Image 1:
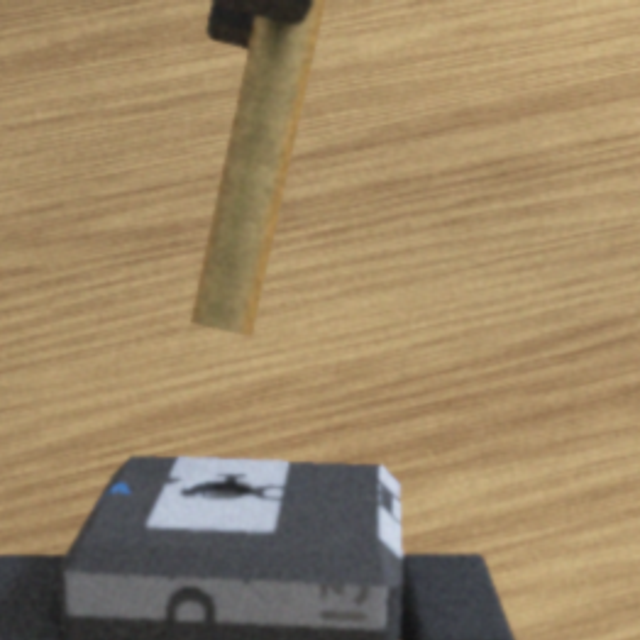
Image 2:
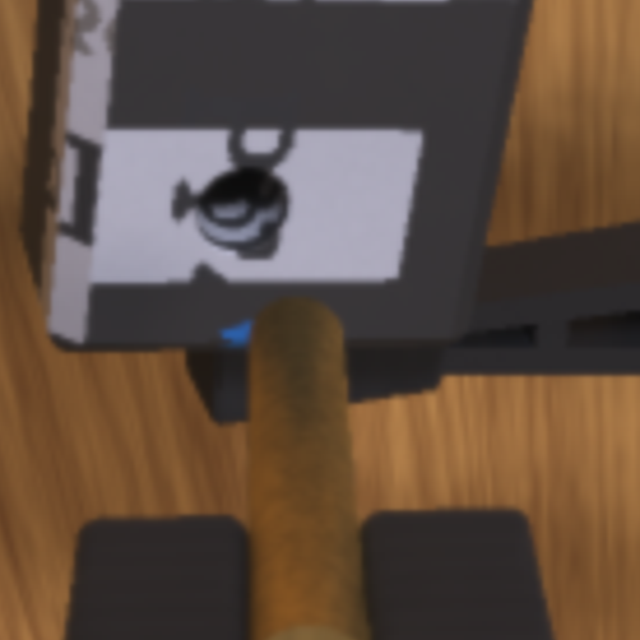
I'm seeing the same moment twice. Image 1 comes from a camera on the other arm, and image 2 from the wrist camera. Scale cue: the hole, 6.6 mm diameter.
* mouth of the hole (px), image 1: (220, 488)
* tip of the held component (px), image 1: (221, 329)
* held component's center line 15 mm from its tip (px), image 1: (255, 172)
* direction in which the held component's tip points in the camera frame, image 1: [-0.22, 0.96, 0.16]
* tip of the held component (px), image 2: (295, 340)
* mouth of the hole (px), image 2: (242, 211)
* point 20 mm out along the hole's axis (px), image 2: (310, 374)
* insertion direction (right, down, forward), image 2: [-0.23, -0.60, 0.76]
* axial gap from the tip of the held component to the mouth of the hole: 16.1 mm
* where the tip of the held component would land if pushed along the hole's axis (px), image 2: (242, 210)
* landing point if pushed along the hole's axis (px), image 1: (220, 488)
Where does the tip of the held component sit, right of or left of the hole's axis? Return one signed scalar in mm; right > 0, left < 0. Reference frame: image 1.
0.0
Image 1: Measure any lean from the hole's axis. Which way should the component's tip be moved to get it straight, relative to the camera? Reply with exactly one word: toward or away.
away
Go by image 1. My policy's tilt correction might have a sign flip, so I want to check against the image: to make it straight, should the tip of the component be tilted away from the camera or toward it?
The tip should be tilted away from the camera.
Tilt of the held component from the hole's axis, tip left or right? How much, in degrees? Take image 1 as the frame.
12° left
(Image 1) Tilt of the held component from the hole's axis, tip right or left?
left
